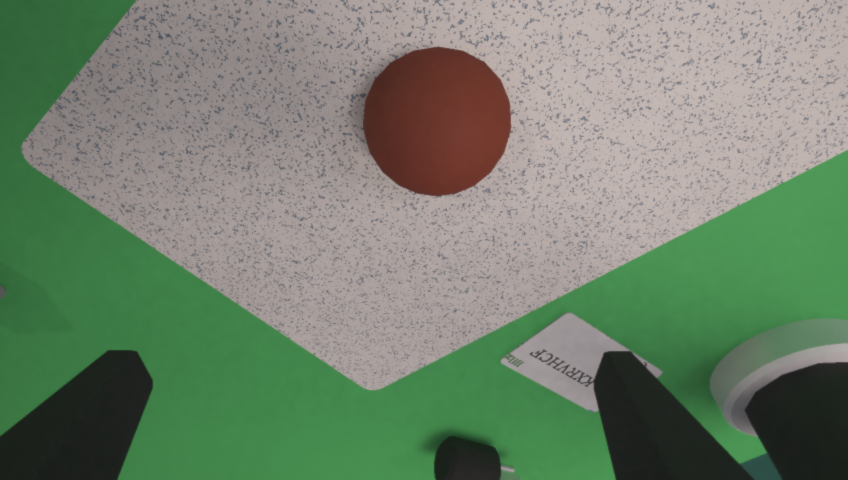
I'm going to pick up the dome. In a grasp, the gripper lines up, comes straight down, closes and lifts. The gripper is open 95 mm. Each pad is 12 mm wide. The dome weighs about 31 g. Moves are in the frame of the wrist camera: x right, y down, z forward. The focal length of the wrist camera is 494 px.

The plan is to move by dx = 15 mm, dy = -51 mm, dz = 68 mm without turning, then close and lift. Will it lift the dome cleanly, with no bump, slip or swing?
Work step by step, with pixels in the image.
Open fingertips: (299, 167) and (572, 169)
Their height above the table: 33 mm
Way in: clear.
Between the pads: nothing. They close 4 mm short of it.
Answer: No
